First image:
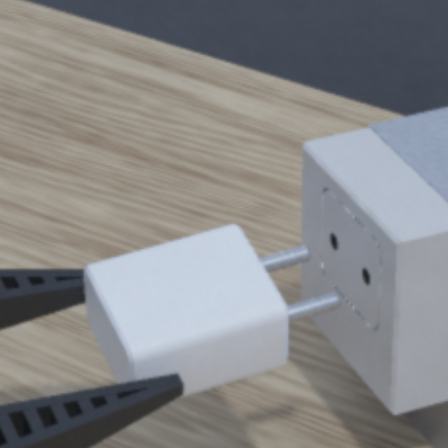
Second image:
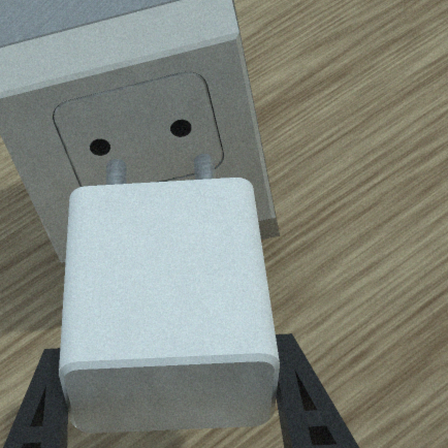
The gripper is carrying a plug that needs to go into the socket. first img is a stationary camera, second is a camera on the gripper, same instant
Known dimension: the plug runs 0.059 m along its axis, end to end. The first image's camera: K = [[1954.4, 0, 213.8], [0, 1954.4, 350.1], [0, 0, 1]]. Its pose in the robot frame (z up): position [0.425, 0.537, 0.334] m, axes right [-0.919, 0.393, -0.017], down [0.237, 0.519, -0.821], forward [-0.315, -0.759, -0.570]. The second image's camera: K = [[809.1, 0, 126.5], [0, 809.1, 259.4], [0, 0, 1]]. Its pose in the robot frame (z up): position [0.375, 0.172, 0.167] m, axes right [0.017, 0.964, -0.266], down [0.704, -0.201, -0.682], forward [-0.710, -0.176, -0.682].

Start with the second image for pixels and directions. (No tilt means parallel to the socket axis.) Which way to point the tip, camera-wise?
Away from the camera.
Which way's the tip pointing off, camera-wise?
Toward the camera.
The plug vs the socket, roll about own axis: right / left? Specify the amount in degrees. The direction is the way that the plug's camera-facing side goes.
Right, 11 degrees
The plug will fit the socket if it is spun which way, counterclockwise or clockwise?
counterclockwise
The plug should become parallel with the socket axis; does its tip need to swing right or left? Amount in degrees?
Left, 1 degree
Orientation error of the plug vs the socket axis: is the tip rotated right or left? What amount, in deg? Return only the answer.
Right, 1 degree
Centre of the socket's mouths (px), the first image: (349, 258)
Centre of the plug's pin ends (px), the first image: (322, 276)
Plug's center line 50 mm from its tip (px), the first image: (142, 328)
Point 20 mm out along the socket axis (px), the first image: (280, 275)
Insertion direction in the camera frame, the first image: [0.92, -0.24, 0.31]
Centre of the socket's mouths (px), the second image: (140, 137)
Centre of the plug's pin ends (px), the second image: (159, 162)
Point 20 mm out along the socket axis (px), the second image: (142, 194)
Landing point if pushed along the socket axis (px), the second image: (157, 135)
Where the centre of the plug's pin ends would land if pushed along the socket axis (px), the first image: (356, 267)
